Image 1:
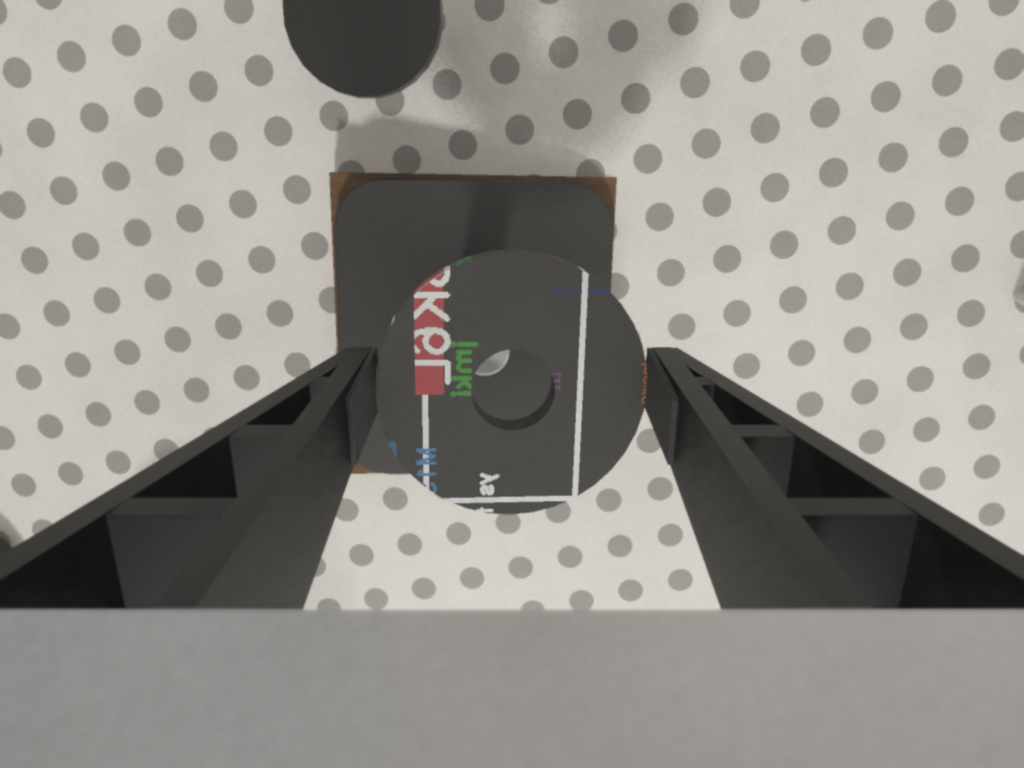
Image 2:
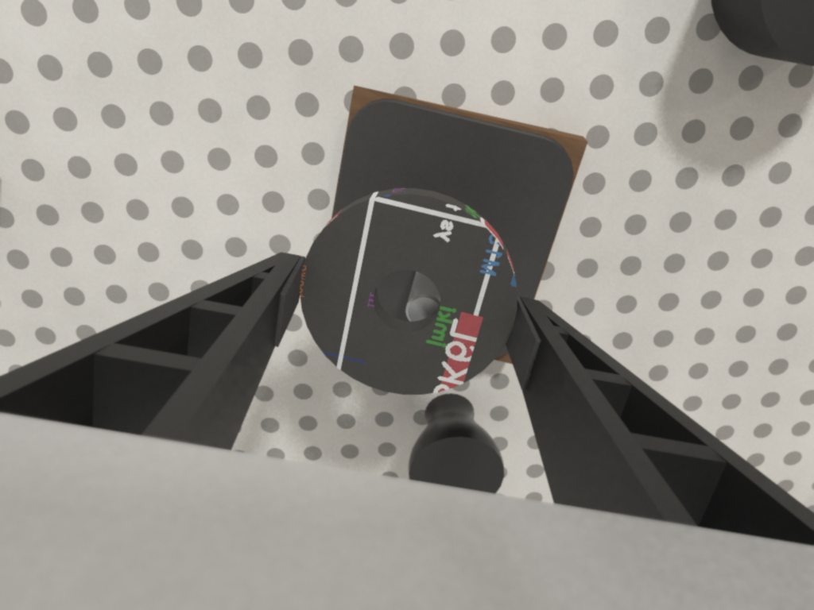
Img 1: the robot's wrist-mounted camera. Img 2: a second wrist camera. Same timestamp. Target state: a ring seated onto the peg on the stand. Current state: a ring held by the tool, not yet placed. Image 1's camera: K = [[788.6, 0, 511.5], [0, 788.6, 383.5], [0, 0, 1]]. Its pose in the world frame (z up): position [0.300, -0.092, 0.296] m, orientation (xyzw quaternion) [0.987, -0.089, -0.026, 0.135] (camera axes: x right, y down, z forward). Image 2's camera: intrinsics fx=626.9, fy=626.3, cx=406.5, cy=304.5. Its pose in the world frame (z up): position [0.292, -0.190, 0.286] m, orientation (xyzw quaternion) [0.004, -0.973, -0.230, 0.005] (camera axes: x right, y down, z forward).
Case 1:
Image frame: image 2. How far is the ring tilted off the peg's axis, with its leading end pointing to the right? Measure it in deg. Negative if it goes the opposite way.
-1
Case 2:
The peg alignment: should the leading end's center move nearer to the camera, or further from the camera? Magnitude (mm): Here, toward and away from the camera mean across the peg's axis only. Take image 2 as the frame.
5.0 mm further
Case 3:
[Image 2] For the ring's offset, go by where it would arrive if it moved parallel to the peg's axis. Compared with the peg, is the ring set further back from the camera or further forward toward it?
Further forward
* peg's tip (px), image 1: (485, 352)
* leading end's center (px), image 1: (510, 381)
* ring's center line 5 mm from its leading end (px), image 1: (513, 389)
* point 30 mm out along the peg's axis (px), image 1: (499, 401)
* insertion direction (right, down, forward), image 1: [-0.10, -0.27, 0.96]
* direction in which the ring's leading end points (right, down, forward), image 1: [-0.09, -0.29, 0.95]
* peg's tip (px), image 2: (424, 312)
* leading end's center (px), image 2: (409, 291)
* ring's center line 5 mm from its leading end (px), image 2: (407, 300)
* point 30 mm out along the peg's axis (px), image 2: (409, 380)
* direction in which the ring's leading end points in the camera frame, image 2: [0.10, -0.40, 0.91]
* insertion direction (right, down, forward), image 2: [0.12, -0.42, 0.90]
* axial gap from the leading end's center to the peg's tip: 1.7 mm
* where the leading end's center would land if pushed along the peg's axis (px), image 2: (410, 288)
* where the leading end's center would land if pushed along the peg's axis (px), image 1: (509, 379)
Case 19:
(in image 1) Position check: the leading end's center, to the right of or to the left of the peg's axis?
right
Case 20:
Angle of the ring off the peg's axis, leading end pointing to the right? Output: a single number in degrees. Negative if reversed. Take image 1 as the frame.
1
